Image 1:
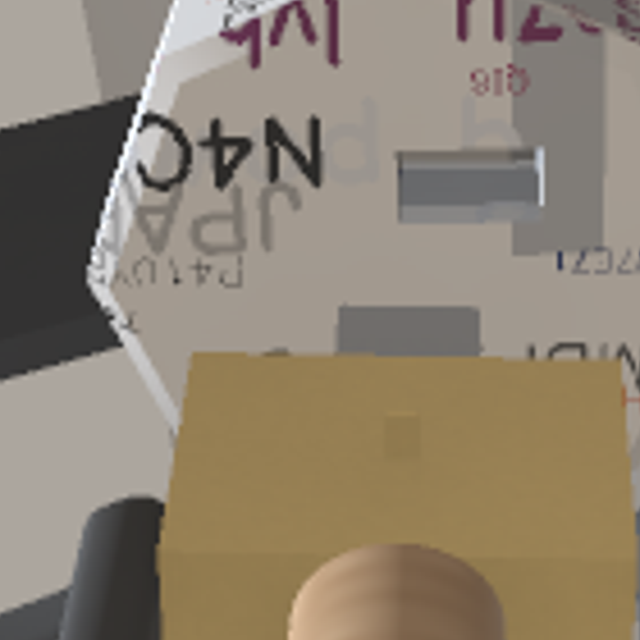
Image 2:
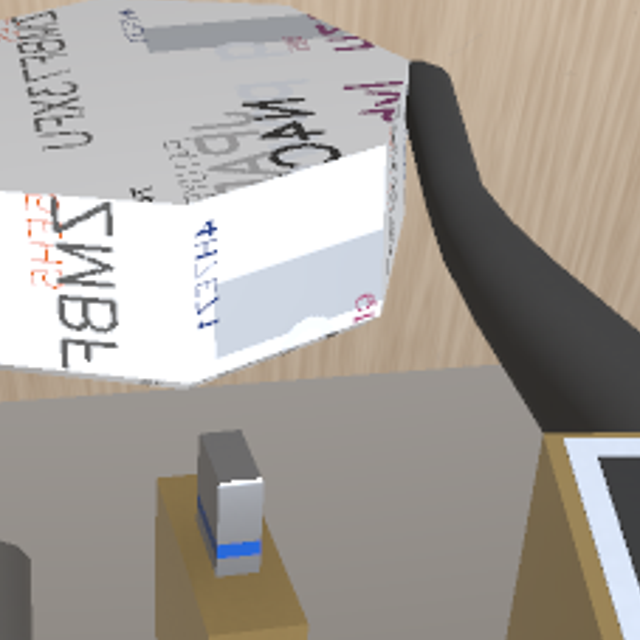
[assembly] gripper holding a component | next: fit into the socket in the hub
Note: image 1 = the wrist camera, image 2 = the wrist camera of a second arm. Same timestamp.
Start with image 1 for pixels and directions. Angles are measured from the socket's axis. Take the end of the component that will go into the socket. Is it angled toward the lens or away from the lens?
Toward the lens
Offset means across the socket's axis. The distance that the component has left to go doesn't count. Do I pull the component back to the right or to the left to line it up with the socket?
right
